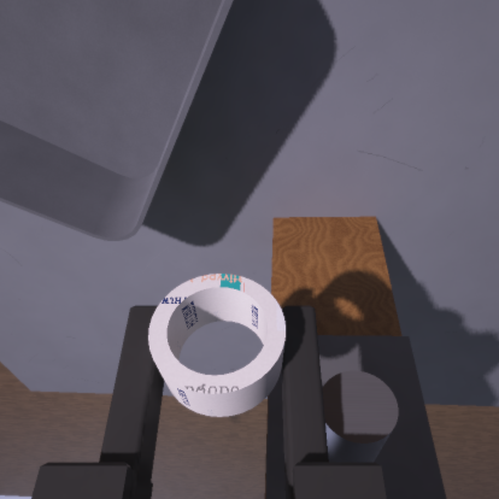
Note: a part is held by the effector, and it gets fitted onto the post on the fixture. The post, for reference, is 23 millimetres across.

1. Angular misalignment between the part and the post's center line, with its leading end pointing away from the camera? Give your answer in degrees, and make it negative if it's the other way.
+6
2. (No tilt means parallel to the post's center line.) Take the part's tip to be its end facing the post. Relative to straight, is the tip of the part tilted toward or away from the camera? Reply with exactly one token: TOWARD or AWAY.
AWAY
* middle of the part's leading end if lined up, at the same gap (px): (360, 399)
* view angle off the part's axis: 25°
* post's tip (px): (358, 404)
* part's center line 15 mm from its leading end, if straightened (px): (216, 330)
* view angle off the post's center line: 27°
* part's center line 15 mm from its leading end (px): (218, 335)
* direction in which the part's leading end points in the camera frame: [0.00, 0.53, 0.85]
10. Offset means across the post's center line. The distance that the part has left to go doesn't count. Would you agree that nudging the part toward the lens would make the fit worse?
No
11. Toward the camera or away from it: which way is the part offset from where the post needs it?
Away
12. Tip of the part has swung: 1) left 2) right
1
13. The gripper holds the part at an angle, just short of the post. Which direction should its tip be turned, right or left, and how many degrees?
Right, 3 degrees
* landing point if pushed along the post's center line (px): (224, 364)
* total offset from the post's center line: 43 mm
